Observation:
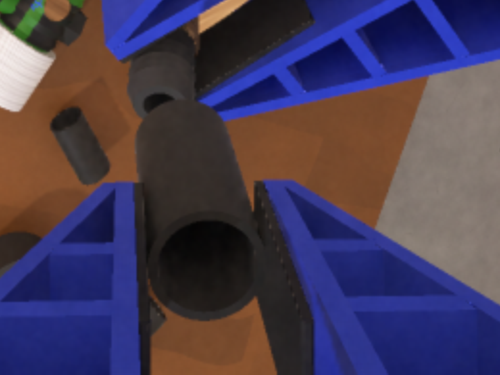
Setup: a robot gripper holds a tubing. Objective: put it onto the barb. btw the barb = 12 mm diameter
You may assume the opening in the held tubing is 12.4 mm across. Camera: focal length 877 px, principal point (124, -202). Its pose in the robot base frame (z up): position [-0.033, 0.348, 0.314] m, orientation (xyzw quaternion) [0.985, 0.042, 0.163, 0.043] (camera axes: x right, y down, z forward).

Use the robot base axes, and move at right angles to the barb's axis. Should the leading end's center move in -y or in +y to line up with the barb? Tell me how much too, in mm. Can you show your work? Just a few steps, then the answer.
Move right ≈ -3.8 mm, along [0.92, 0.07, 0.38]
Move away from the camera ≈ 6.6 mm, along [0.22, -0.90, -0.37]
y: -3.8 × 0.07 + 6.6 × -0.9 = -6.2 mm
So: -y, 6.2 mm

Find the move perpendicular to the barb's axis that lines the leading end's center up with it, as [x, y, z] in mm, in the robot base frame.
[-2.0, -6.2, -3.9]

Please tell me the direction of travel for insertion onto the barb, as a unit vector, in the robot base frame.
[0.32, 0.42, -0.85]

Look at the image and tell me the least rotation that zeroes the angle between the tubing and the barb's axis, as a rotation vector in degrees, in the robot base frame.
[20, -5, 5]

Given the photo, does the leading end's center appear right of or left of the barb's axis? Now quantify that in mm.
right, 3.8 mm

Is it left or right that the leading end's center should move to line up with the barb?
left

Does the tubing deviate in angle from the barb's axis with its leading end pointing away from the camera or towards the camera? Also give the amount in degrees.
away, 21 deg

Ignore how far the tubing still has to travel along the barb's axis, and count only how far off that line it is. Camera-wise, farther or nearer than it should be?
Nearer

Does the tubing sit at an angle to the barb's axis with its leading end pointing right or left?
left
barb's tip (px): (160, 105)
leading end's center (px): (181, 143)
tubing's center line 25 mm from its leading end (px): (203, 246)
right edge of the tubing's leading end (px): (229, 143)
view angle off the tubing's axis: 30 deg
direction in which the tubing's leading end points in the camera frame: [-0.04, -0.14, 0.99]
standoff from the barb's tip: 13.2 mm
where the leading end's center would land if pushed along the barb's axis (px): (183, 79)
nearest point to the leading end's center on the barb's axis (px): (157, 170)
